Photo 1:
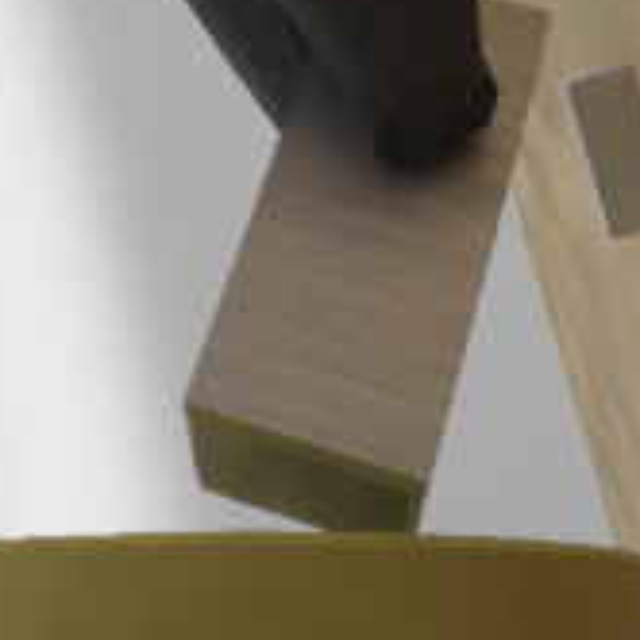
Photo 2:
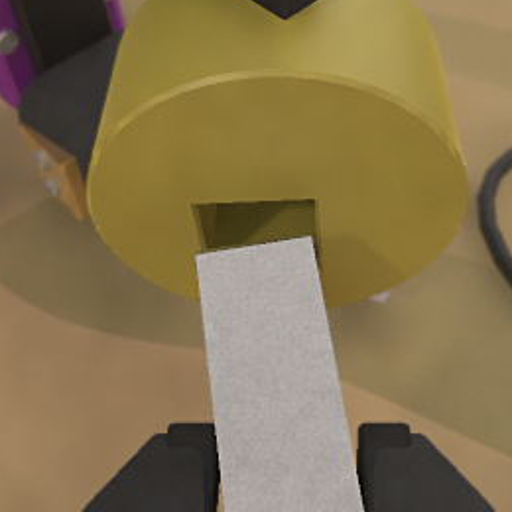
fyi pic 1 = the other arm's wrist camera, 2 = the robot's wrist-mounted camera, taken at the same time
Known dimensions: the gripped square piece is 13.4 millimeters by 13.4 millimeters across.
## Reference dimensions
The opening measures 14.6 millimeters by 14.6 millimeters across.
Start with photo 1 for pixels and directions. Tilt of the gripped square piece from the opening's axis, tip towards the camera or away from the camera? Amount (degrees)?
10° towards

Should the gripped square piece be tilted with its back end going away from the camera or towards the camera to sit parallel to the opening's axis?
towards

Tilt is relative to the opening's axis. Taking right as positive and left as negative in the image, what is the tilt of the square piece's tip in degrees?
-19°

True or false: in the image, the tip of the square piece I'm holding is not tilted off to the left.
False

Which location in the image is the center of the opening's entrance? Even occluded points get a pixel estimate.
(337,568)

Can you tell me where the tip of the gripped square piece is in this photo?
(299,491)

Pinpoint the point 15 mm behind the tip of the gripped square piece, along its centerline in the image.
(373,254)

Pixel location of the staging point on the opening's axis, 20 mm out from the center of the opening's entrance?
(327,214)

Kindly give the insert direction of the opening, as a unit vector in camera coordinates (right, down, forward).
[0.00, 0.90, -0.44]

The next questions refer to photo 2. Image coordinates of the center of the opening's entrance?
(260,239)

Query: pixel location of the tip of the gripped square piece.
(253,257)

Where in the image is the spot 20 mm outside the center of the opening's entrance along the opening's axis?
(255,393)

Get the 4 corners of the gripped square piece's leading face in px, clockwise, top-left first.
(200,250), (304,233), (300,262), (207,278)

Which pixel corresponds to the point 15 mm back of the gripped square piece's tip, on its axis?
(273,386)

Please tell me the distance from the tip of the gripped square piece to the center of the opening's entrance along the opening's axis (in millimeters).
4.0

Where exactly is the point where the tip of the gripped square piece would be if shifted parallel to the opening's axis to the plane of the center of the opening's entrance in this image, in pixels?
(254,230)

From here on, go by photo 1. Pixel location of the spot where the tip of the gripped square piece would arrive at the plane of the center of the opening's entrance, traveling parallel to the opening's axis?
(300,567)
